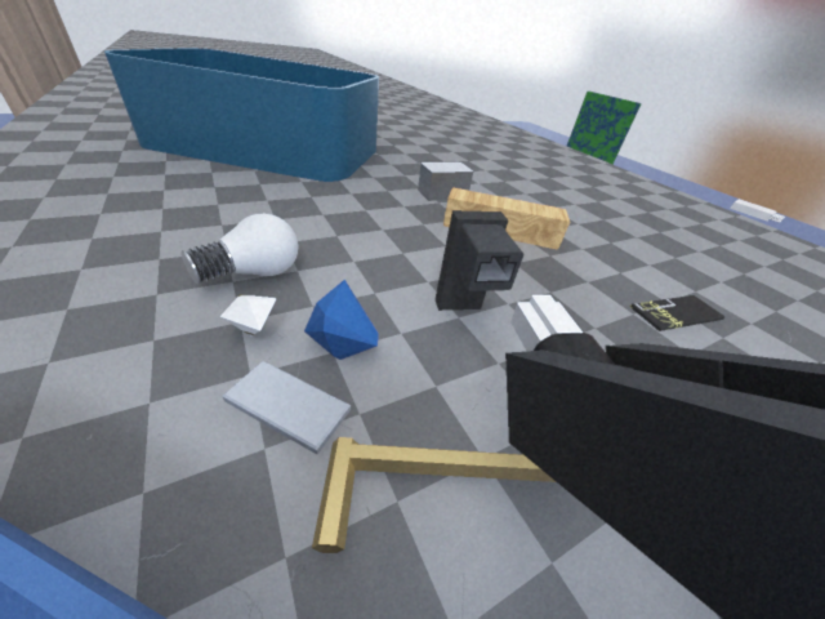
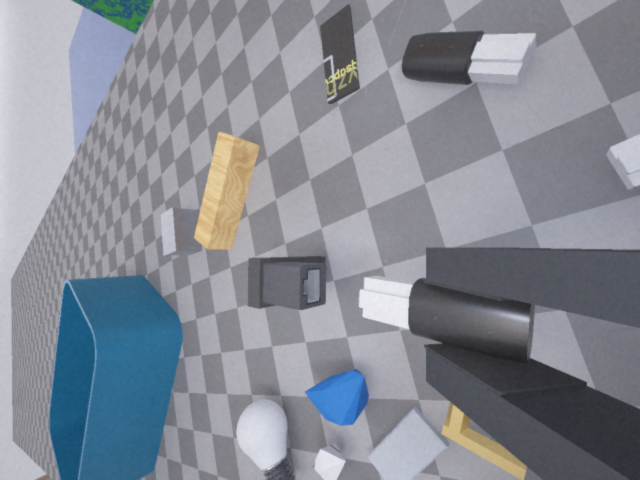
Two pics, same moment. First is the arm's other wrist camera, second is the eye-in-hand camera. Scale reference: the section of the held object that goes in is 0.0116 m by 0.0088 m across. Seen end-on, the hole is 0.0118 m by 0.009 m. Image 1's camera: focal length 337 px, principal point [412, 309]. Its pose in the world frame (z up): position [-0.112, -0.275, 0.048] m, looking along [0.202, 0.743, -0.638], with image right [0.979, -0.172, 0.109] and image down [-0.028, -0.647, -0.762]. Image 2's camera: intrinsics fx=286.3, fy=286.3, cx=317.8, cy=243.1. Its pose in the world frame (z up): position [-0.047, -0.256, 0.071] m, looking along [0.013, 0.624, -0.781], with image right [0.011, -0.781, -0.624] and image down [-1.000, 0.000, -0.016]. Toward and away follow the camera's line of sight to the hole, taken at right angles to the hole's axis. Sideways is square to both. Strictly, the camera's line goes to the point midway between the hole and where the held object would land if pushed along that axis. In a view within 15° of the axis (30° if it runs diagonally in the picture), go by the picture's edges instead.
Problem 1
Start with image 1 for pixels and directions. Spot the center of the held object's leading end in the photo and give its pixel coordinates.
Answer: [534, 311]
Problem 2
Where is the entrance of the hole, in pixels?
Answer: [495, 272]
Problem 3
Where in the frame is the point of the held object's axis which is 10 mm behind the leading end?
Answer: [550, 337]
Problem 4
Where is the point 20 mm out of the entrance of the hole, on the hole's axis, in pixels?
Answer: [520, 311]
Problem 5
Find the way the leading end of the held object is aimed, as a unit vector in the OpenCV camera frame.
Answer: [-0.12, -0.61, 0.78]
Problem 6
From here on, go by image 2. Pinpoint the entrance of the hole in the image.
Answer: [313, 285]
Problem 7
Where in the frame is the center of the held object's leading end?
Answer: [369, 295]
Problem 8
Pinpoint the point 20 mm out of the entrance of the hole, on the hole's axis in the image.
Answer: [360, 291]
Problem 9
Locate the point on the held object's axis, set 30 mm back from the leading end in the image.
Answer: [480, 318]
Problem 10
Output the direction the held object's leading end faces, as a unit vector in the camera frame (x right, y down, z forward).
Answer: [-0.75, -0.05, 0.66]
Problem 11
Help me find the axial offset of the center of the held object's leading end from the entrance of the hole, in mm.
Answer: 25.6 mm
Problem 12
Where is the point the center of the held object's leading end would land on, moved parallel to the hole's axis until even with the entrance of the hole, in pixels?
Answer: [305, 287]
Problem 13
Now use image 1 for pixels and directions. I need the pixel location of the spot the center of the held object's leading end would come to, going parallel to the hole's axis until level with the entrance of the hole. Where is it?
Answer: [499, 260]
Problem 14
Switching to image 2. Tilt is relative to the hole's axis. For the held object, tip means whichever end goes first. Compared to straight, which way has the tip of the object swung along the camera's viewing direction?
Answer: Away from the camera
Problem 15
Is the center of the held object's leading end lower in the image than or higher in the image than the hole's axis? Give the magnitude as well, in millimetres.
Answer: Lower, 1.0 mm
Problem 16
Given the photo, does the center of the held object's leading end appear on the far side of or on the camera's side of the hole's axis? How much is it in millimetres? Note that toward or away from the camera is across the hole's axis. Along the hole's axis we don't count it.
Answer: Camera's side, 4.6 mm
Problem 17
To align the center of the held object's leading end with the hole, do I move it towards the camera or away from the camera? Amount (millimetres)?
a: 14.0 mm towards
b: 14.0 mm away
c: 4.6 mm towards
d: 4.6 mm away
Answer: d
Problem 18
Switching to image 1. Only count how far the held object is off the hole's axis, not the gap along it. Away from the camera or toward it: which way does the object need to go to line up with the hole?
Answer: away
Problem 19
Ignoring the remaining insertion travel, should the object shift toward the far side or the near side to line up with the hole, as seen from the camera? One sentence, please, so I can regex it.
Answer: It should shift toward the far side.
